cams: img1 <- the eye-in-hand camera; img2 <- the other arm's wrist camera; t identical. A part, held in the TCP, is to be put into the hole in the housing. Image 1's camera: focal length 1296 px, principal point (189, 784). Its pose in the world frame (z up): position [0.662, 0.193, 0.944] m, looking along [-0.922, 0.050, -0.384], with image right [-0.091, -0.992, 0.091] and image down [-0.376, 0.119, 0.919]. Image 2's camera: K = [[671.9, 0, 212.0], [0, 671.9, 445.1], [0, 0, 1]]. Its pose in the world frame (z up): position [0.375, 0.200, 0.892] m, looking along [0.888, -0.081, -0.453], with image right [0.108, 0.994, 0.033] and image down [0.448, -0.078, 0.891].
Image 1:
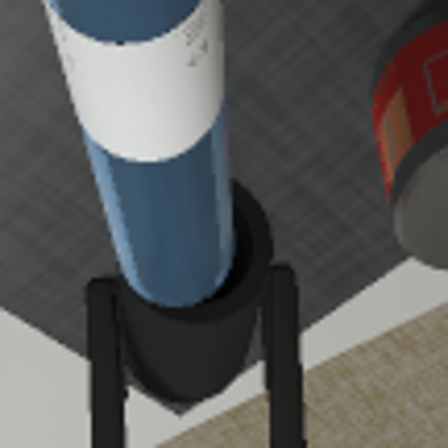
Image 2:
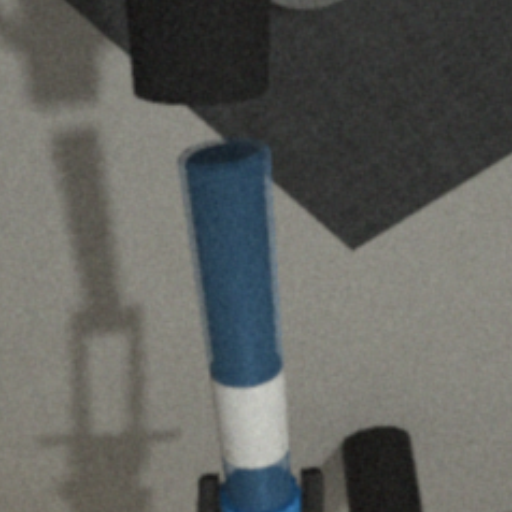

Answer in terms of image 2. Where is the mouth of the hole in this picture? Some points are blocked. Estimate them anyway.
(200, 90)
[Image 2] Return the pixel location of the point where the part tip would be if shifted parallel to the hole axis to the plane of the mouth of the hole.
(221, 94)
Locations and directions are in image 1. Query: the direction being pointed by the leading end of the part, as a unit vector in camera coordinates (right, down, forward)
[0.06, -0.02, 1.00]
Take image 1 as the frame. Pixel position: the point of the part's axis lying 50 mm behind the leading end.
(153, 114)
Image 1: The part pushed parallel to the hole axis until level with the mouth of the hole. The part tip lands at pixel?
(174, 273)
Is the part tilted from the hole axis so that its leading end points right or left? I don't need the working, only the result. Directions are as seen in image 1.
right
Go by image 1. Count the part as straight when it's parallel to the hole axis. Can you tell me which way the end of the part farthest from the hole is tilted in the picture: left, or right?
Left
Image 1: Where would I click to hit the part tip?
(176, 250)
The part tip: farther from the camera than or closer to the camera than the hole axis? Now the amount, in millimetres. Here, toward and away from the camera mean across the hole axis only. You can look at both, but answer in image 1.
closer, 6 mm
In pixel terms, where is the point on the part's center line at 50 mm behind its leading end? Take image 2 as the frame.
(242, 340)
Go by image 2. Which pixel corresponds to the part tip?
(222, 150)
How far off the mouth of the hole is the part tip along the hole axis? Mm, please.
11 mm
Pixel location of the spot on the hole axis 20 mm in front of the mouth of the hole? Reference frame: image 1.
(200, 202)
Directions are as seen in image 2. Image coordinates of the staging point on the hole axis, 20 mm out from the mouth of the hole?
(204, 182)
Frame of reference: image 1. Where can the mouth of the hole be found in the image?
(195, 246)
